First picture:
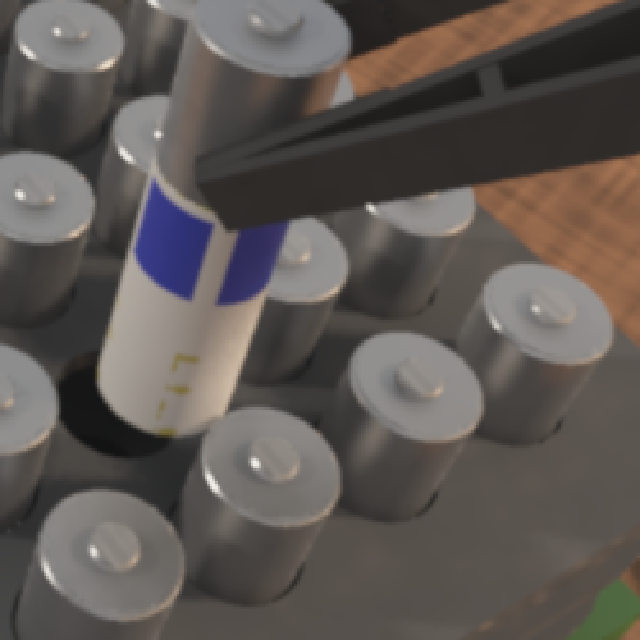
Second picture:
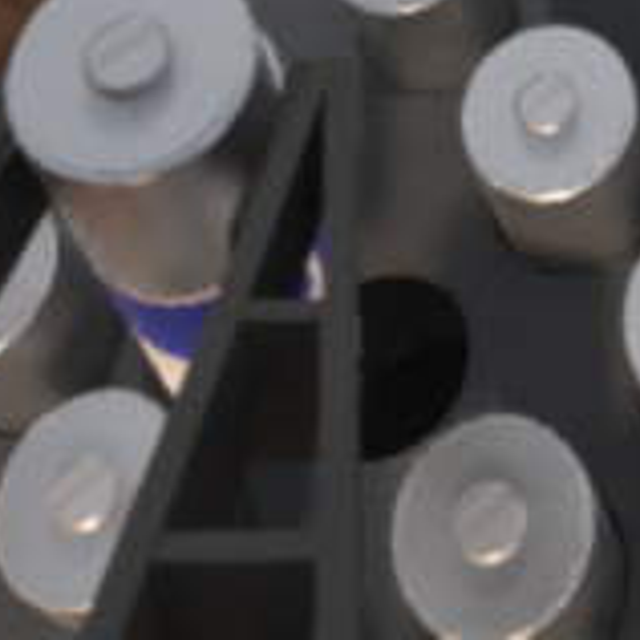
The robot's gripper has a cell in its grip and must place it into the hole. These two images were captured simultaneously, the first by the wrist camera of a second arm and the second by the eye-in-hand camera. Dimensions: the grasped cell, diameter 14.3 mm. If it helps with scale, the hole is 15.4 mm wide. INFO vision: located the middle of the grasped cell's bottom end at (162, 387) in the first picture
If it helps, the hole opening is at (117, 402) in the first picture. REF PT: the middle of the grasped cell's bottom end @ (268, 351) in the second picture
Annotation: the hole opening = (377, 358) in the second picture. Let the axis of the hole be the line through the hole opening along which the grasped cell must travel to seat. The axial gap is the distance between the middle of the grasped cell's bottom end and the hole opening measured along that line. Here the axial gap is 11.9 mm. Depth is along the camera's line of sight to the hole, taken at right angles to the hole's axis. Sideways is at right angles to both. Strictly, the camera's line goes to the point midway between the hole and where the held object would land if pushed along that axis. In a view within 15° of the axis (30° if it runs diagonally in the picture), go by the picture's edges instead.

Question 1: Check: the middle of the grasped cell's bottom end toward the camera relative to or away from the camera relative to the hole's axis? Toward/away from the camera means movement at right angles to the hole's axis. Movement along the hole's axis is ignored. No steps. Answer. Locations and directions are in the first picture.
Toward
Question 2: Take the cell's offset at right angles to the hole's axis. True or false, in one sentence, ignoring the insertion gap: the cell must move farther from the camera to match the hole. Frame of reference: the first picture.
True, it must move farther from the camera.
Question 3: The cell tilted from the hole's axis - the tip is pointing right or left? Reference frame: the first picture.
Right
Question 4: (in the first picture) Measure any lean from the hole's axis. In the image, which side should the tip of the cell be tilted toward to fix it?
Left
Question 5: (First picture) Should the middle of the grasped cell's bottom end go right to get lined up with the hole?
No
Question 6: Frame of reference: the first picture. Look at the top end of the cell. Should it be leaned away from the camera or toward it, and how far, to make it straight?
Toward the camera, 5 degrees
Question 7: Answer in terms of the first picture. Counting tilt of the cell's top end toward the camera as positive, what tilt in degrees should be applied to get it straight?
5°
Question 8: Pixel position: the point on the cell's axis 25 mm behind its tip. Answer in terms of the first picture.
(211, 223)
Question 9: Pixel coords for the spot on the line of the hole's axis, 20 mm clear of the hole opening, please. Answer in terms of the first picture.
(152, 298)
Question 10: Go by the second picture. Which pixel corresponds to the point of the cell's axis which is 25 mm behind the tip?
(209, 226)
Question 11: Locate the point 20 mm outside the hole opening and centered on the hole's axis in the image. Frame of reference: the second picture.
(318, 272)
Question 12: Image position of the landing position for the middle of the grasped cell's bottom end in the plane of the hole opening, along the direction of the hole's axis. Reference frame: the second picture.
(306, 397)
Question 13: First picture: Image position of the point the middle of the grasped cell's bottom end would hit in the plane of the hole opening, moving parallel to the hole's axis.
(140, 446)
